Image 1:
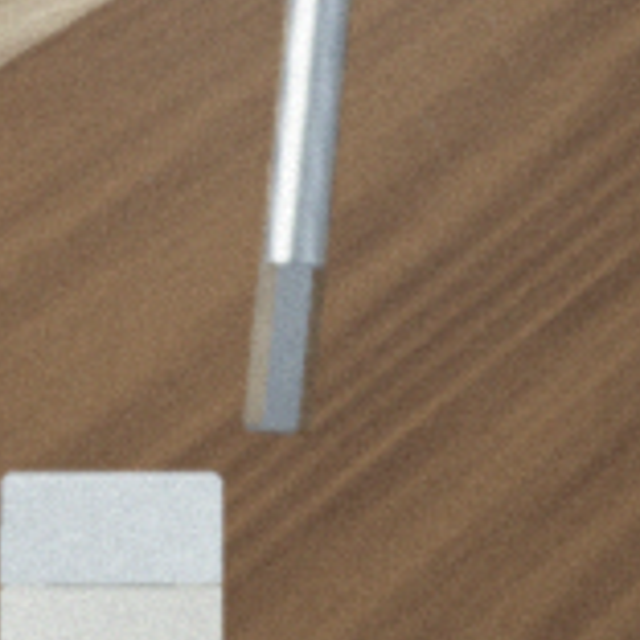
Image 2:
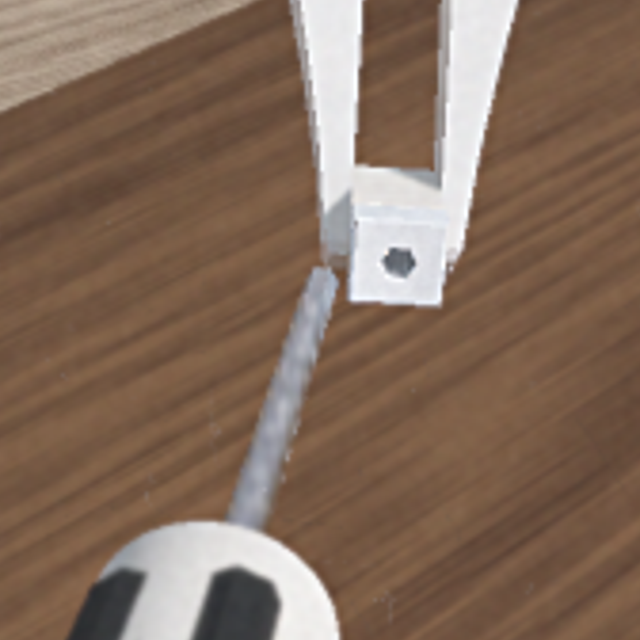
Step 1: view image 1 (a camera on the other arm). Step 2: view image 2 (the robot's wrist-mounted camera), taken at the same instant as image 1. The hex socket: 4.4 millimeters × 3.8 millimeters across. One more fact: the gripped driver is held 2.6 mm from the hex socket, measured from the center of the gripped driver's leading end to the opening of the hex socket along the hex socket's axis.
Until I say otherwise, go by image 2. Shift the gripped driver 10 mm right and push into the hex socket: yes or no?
No. Swing the gripped driver's tail end 6 deg right, pivoting on its tip. Then make that move, and guide it straight in.
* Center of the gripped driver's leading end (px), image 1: (277, 433)
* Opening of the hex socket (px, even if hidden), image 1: (115, 477)
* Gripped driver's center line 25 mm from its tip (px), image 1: (317, 24)
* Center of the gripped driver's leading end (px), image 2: (322, 280)
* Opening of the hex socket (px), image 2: (398, 263)
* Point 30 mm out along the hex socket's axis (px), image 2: (411, 355)
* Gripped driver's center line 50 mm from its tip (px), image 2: (268, 452)
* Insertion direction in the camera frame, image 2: [0.03, -0.45, 0.89]
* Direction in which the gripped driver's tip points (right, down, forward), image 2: [0.13, -0.44, 0.89]
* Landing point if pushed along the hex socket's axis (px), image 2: (322, 273)
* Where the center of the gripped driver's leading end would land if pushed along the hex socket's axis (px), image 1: (277, 478)
